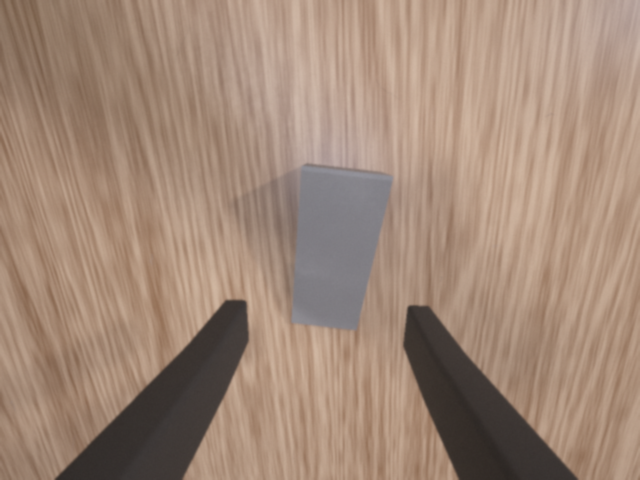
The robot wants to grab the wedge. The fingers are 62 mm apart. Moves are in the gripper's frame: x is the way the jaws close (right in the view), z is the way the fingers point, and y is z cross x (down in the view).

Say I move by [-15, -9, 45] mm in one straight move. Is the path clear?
No
